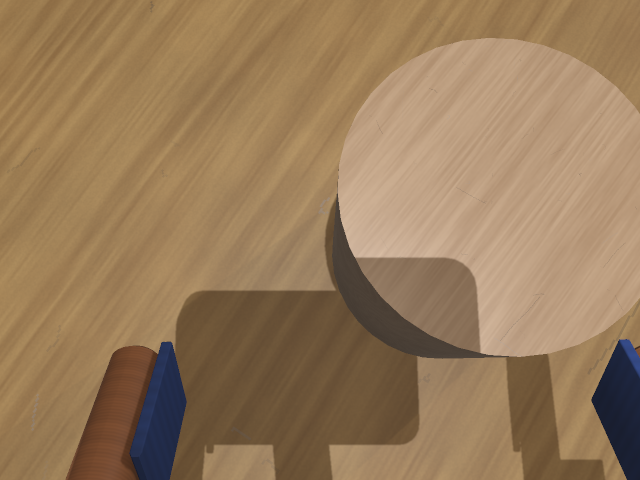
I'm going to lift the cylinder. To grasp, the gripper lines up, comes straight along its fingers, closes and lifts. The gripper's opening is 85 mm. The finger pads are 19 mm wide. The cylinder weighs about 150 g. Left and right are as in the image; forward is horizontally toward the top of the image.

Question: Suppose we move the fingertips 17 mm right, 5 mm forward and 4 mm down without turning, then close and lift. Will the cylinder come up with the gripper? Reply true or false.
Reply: false

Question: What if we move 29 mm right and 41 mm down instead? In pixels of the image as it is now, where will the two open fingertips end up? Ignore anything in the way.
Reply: [323, 369] and [636, 367]
